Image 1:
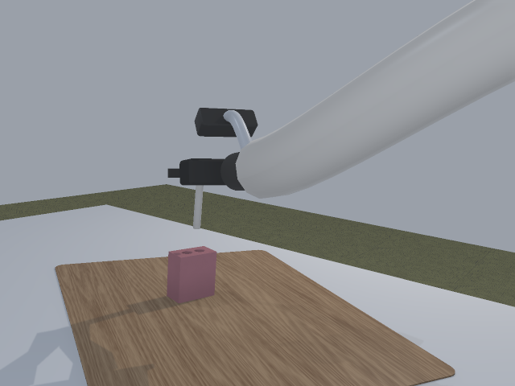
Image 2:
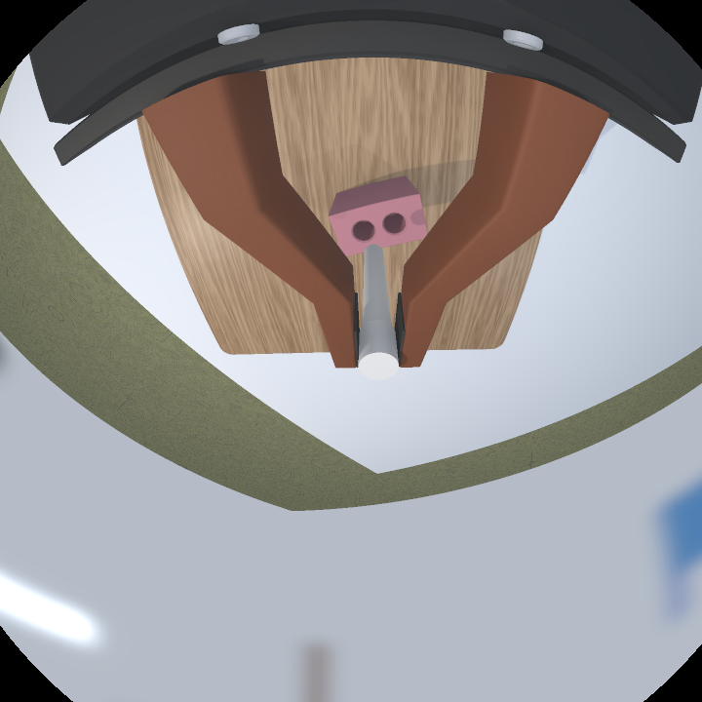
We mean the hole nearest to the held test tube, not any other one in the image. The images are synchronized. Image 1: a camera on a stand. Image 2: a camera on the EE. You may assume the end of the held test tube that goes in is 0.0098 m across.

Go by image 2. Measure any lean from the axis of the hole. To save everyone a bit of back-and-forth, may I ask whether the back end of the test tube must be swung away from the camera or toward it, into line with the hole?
Away
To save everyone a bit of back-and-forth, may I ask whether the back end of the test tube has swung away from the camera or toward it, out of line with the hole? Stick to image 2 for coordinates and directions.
Toward
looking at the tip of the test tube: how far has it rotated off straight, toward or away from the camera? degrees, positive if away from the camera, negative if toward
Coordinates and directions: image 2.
+2.3°
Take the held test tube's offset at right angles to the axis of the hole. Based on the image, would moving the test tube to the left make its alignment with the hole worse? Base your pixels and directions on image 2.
No
